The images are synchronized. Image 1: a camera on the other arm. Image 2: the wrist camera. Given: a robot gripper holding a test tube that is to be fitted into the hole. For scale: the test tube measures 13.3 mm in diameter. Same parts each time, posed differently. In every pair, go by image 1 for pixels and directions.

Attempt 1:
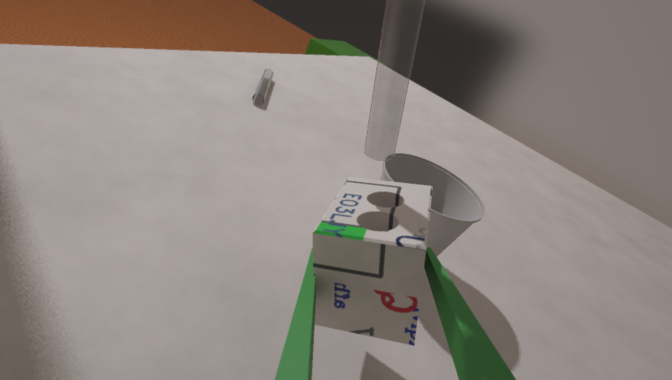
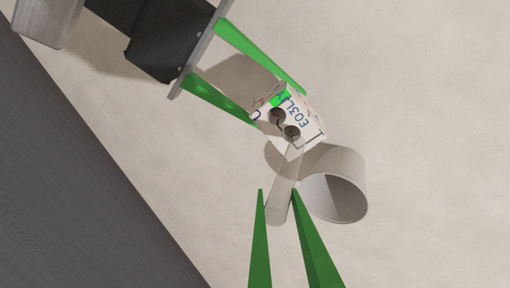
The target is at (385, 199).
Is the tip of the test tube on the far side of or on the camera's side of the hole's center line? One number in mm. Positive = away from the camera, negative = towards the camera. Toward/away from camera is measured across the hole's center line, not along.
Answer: 3.0

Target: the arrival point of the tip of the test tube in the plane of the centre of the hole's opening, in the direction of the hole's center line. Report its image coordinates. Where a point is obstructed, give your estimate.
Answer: (376, 195)

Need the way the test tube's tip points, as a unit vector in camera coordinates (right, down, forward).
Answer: [-0.10, 0.85, 0.51]

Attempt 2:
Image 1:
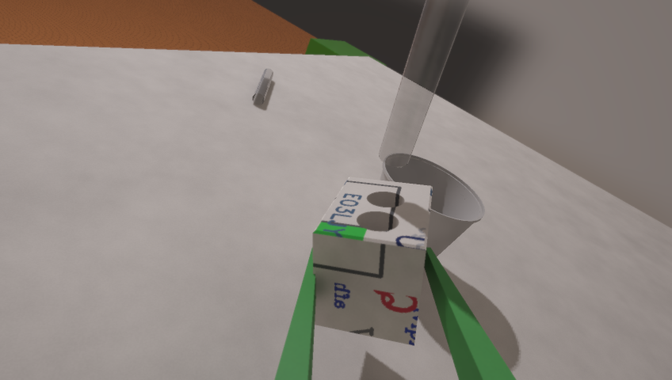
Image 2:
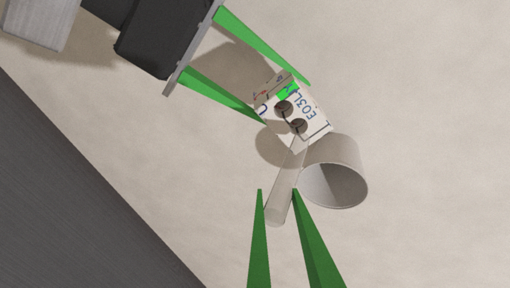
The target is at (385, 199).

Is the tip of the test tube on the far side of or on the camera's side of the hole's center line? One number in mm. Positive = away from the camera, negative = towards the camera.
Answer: 1.8

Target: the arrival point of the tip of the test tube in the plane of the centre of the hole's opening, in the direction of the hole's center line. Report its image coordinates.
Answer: (390, 197)

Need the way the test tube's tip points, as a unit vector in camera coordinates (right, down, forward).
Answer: [-0.18, 0.76, 0.63]

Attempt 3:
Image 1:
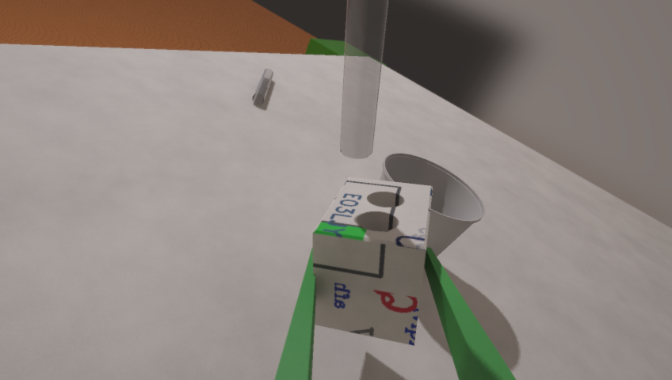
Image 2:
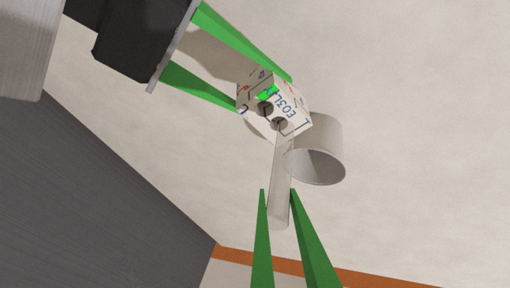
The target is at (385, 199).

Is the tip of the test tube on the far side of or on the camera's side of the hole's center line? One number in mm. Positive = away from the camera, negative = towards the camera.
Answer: -7.9

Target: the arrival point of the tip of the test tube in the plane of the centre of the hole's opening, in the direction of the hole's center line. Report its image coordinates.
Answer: (354, 205)

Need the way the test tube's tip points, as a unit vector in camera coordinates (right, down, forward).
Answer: [-0.03, 0.82, 0.56]

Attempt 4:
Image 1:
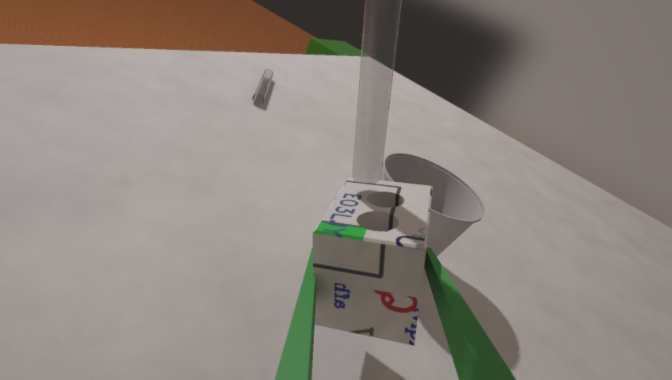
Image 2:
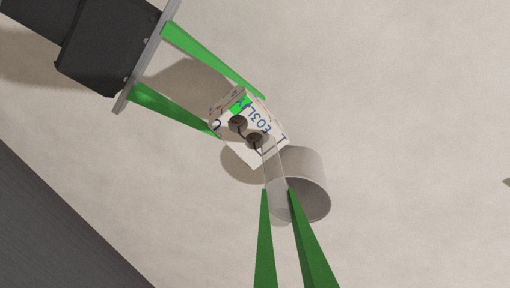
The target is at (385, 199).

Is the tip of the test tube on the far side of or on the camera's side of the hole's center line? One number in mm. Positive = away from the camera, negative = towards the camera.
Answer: 6.4

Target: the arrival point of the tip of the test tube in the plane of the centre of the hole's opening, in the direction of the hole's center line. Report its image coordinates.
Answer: (365, 192)

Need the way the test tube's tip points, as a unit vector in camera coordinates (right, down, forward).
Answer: [-0.05, 0.89, 0.46]
